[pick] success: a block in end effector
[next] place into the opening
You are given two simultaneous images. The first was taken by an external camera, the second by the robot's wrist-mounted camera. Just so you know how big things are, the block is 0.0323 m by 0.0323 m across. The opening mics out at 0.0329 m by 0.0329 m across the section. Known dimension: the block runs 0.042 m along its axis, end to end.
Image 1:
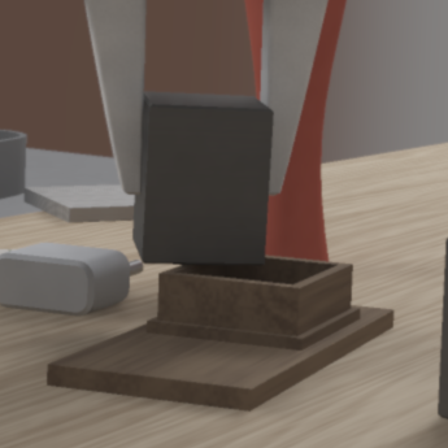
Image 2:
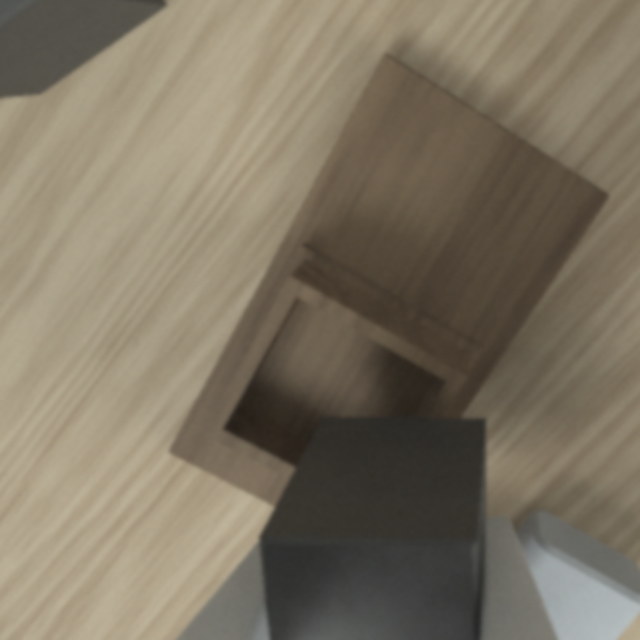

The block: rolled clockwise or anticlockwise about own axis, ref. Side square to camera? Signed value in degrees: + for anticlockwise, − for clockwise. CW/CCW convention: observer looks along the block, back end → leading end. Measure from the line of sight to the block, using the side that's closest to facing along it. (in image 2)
14.1
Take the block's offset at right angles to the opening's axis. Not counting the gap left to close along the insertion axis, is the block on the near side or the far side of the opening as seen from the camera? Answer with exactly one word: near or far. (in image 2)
far
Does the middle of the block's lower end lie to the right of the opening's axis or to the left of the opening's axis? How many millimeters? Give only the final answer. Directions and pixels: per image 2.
right, 19.3 mm
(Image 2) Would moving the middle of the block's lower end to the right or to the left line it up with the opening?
left
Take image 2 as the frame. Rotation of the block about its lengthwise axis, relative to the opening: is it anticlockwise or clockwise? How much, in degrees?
anticlockwise, 31.7°
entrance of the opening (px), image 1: (258, 268)
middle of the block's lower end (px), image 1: (196, 253)
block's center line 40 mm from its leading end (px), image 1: (204, 107)
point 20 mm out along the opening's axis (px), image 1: (261, 193)
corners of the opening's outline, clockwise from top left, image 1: (174, 272), (227, 253), (339, 264), (293, 284)
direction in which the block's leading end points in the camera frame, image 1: [-0.07, 0.99, 0.11]
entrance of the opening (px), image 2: (332, 405)
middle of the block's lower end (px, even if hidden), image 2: (407, 487)
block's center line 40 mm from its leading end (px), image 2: (374, 623)
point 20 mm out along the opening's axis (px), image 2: (309, 456)
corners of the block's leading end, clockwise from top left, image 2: (328, 418), (482, 419), (483, 553), (337, 551)
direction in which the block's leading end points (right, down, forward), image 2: [0.02, -0.30, 0.95]
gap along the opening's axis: 0.7 mm
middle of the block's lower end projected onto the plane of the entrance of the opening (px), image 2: (408, 485)
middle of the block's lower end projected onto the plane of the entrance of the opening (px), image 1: (196, 256)
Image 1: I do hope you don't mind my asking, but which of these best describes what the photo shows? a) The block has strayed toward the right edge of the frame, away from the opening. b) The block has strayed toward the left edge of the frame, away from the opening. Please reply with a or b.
b
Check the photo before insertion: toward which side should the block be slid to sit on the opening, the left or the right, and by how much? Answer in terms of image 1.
The right, 16.6 mm
